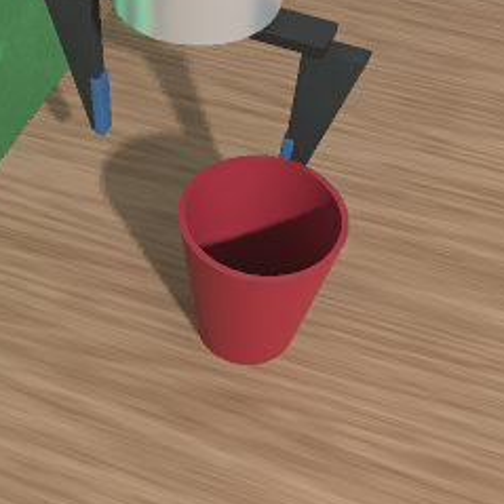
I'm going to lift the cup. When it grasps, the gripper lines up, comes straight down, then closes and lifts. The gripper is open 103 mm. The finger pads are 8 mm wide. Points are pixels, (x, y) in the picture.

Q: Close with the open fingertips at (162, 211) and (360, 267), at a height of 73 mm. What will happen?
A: It's held firmly, and lifts cleanly.
